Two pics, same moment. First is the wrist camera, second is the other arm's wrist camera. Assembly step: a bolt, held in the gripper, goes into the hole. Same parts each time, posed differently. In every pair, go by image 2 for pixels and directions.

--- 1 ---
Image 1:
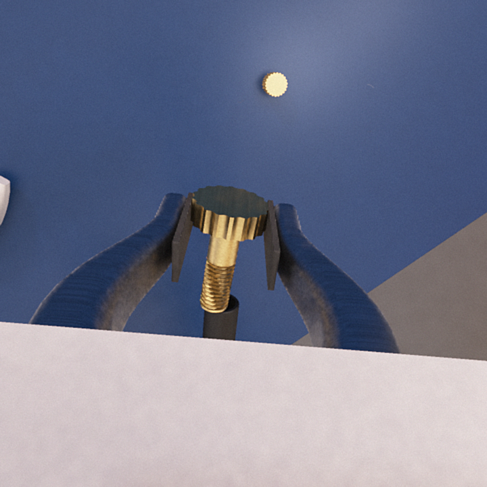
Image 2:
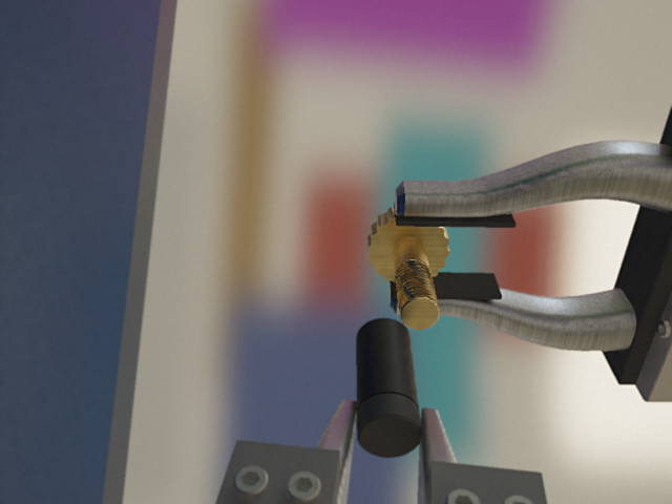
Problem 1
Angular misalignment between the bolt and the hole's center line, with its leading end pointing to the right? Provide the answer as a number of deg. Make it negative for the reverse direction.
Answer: 1
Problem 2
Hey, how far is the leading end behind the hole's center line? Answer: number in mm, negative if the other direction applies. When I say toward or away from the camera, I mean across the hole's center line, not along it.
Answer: -1.6
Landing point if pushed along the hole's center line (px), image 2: (422, 329)

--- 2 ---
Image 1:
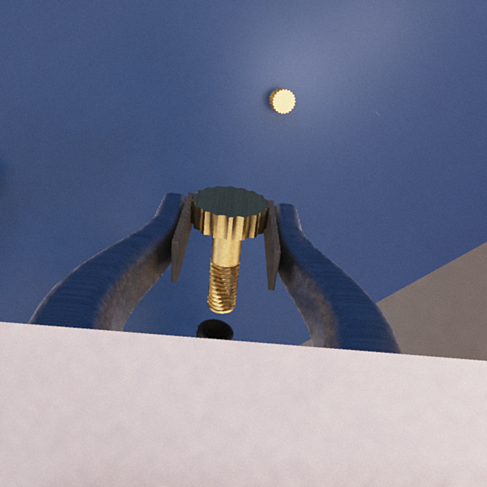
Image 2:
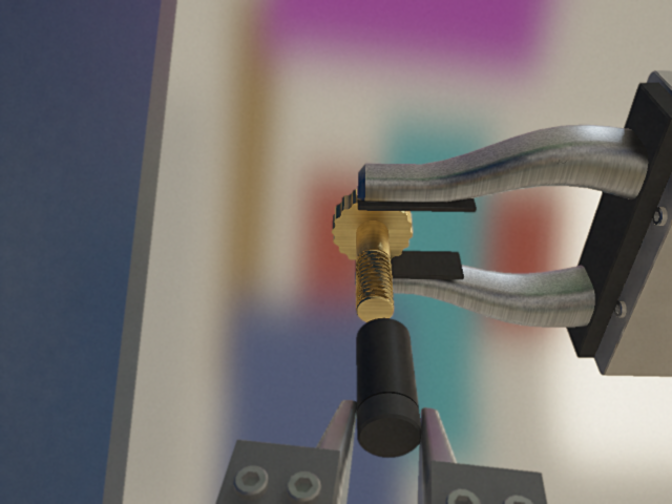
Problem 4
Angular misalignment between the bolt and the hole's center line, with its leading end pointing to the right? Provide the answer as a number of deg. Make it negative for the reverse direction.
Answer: -1
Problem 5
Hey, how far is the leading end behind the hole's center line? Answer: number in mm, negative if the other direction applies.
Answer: -0.2
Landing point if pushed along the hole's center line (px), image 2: (376, 337)

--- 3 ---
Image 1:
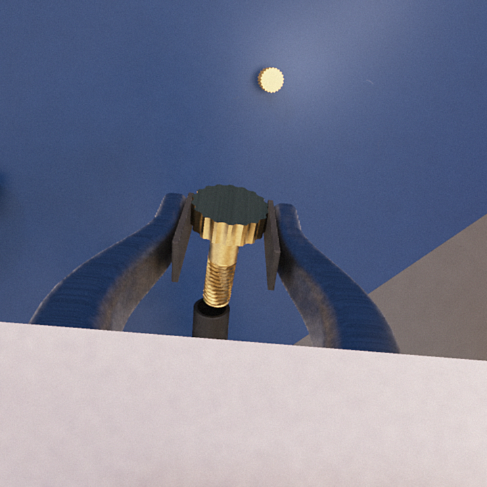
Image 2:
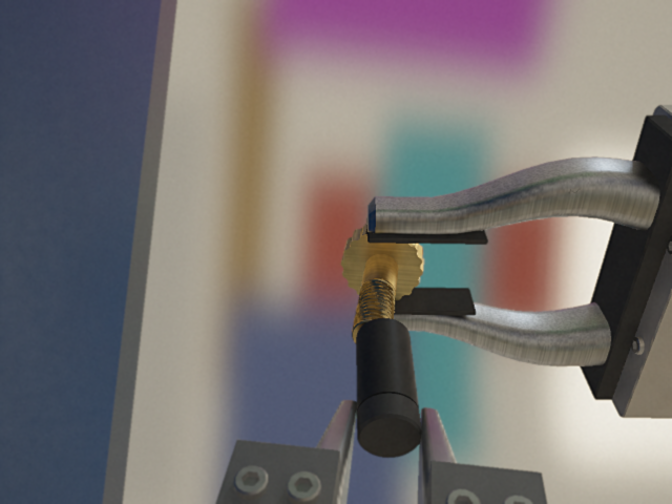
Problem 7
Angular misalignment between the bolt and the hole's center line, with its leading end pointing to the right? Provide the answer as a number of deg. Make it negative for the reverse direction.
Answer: -7
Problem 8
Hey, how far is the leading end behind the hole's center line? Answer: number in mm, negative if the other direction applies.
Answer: 1.1
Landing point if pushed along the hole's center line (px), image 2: (371, 341)

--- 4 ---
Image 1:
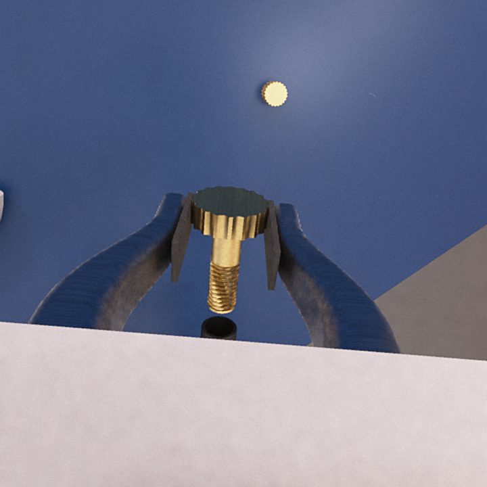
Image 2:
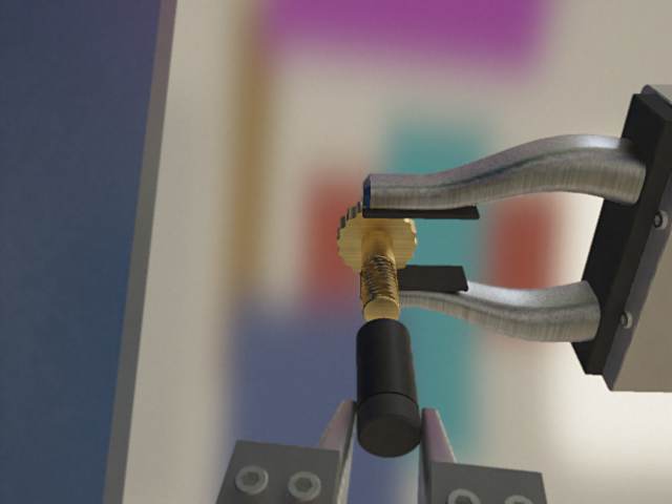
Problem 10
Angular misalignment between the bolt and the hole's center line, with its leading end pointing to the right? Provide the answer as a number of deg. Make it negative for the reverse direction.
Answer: 0
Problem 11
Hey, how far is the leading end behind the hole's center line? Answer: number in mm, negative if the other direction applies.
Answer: 0.0
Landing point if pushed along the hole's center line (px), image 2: (383, 337)

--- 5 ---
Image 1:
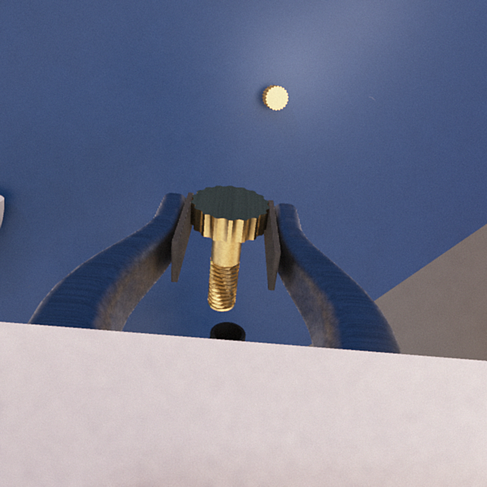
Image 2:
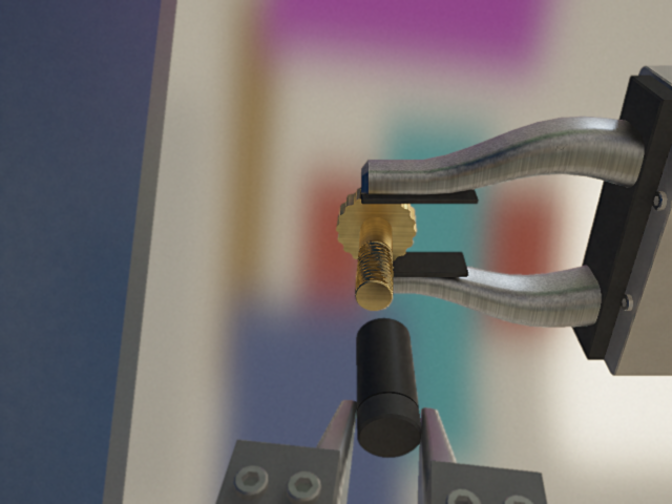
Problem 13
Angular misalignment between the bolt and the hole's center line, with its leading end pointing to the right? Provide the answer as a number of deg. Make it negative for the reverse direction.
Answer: -3
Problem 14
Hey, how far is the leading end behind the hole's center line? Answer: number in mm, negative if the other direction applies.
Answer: -3.5
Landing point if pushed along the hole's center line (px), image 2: (375, 326)
